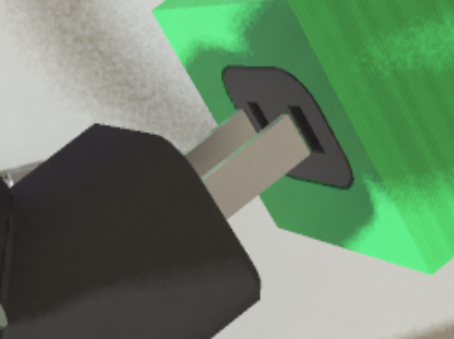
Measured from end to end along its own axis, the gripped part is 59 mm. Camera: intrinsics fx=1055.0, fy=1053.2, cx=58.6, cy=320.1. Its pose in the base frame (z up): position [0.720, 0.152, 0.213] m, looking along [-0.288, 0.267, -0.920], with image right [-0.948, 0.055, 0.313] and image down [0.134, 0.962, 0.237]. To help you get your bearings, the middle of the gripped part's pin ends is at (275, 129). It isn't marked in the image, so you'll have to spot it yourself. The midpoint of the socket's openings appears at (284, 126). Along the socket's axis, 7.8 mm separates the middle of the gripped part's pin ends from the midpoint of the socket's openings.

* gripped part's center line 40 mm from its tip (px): (45, 308)
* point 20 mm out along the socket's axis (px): (183, 205)
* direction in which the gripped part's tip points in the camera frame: [0.78, -0.61, 0.09]
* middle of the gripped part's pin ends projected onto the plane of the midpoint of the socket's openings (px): (318, 95)
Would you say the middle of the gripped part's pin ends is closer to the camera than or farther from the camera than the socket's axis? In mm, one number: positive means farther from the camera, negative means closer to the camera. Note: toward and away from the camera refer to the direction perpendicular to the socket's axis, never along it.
-16.1
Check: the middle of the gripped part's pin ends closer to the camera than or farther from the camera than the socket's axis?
closer
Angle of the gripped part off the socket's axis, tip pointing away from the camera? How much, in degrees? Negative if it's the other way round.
-1.0
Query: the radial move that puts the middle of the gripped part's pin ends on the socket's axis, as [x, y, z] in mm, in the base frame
[-3.3, 5.5, -14.8]
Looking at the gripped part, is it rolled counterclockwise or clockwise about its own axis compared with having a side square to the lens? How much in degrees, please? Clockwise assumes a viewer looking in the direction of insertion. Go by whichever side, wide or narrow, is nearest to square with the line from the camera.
clockwise, 20.5°
